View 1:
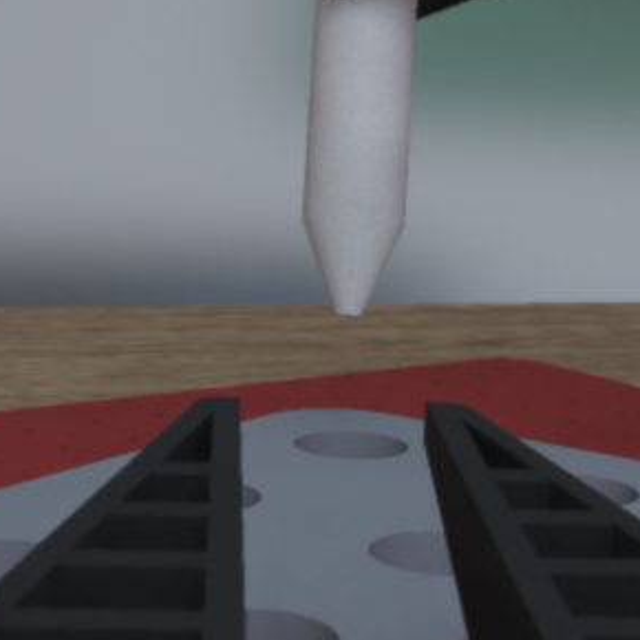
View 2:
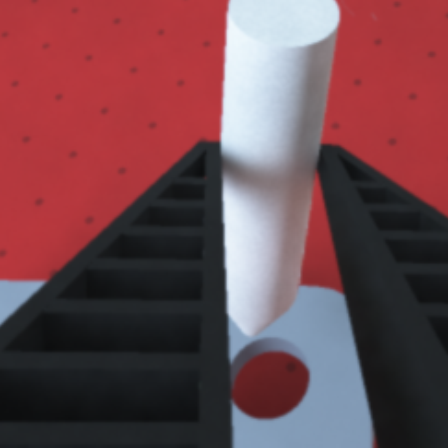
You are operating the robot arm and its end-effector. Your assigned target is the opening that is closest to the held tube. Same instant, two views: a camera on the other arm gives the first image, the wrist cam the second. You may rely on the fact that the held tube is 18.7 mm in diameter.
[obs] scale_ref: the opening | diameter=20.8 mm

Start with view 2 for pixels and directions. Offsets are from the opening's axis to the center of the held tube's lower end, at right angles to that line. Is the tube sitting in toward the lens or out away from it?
out
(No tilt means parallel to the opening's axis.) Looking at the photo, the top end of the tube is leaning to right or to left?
right
